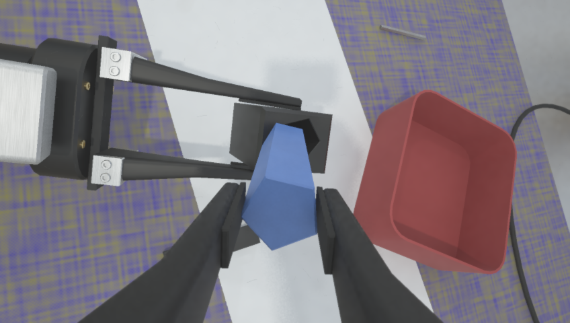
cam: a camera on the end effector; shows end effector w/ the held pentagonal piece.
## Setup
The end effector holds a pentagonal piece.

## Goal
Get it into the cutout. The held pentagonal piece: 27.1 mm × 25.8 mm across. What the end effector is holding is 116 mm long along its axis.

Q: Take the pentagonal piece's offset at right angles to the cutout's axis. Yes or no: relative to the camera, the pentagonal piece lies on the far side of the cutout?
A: No
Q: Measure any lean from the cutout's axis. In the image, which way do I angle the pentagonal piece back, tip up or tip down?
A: Tip down
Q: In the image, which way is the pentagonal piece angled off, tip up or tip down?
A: Tip up
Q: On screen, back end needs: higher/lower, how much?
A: Higher, 11°
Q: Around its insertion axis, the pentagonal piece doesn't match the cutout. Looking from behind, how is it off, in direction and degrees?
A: Clockwise by 24°
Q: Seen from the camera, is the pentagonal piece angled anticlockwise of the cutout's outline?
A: No
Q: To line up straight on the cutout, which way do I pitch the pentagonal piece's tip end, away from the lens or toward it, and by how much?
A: Toward the lens, 20°
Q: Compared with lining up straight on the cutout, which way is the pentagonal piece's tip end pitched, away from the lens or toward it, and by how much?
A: Away from the lens, 20°
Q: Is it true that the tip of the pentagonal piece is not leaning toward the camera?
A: Yes
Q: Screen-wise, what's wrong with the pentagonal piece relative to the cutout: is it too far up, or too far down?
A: It's too far down on the screen.
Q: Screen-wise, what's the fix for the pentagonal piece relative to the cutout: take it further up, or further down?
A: Take it further up on the screen.
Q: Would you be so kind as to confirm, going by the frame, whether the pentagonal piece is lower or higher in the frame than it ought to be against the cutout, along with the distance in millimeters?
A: Lower, 5 mm
